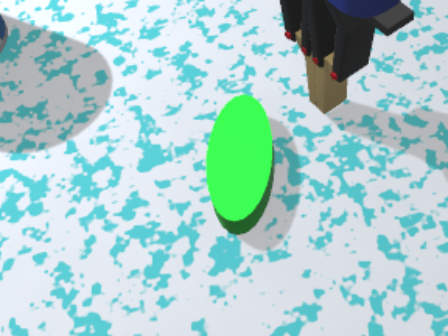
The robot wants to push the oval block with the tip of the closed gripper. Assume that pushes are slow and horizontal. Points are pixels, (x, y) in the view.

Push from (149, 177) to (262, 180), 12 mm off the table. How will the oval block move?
It slides, and turns counterclockwise by about 50° (seen from above).
